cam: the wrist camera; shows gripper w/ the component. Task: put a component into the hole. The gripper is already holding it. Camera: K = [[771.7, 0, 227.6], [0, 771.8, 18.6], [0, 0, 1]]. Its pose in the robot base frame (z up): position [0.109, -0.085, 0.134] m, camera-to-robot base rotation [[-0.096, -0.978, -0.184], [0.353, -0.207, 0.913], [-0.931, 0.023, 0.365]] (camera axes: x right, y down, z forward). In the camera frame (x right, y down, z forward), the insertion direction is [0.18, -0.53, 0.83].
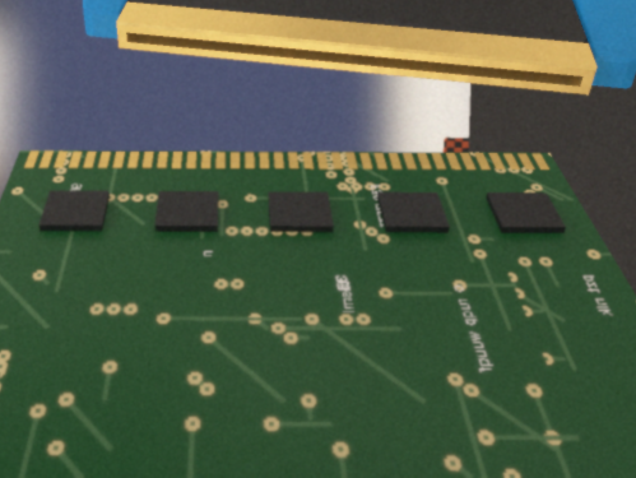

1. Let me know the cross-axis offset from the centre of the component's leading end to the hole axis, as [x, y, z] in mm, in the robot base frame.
[-0.7, 1.2, -6.9]
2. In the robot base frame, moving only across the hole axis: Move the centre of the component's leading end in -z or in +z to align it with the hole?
-z
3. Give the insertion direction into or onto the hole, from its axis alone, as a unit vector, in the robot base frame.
[0.35, 0.93, 0.13]
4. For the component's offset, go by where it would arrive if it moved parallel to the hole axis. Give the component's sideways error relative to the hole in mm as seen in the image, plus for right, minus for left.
-7.0 mm
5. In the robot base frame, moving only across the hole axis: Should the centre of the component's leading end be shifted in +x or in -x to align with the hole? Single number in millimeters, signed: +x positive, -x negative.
-0.7
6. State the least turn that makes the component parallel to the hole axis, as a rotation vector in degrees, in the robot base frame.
[-10, 4, -3]
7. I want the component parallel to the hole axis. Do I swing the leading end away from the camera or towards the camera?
towards
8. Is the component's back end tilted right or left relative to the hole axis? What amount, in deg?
10 deg right
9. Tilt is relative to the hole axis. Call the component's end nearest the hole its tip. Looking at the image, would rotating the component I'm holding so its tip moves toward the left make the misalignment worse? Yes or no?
Yes
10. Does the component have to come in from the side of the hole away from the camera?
Yes
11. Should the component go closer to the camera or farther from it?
Closer
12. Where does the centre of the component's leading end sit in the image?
(284,155)
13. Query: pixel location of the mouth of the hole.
(344,58)
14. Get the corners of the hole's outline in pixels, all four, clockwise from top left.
(133,33), (575,75), (572,85), (133,42)
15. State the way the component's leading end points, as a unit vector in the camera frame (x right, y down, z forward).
[0.00, -0.45, 0.89]
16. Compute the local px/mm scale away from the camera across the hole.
5.0
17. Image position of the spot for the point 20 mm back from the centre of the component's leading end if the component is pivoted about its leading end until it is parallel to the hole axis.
(264,268)
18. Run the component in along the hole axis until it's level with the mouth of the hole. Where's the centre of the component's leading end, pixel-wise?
(301,56)
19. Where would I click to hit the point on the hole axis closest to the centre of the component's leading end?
(334,159)
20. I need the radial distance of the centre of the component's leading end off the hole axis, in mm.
7.0
